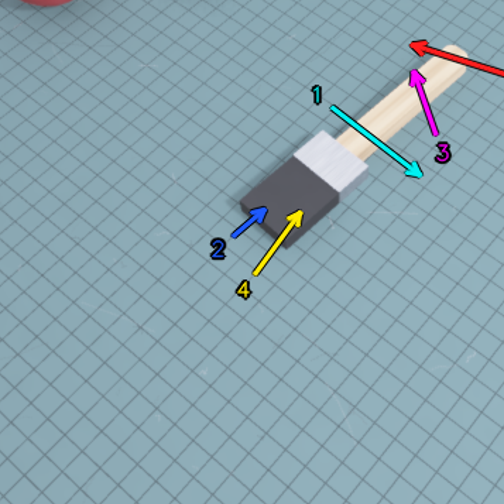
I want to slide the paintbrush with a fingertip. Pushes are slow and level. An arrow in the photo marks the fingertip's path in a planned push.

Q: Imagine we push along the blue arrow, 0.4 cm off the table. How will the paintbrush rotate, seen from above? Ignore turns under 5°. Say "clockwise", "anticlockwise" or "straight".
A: straight
